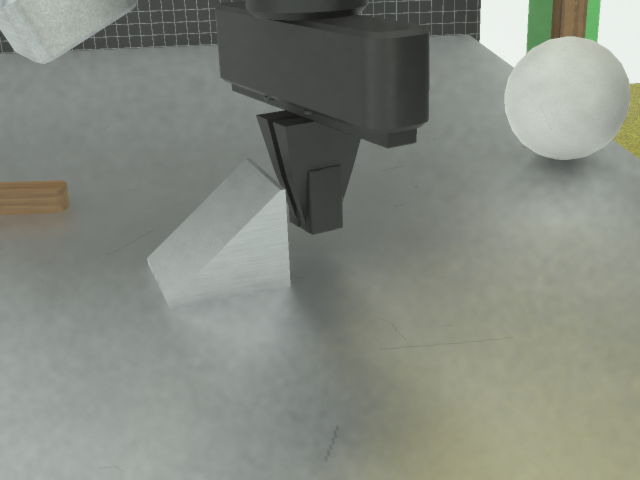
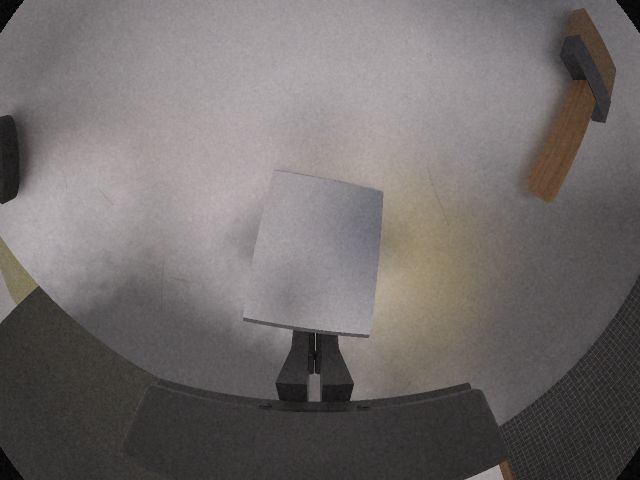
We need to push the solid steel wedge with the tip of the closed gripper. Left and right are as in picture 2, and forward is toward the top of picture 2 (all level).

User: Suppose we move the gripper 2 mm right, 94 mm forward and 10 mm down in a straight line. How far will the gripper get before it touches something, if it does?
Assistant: About 7 mm
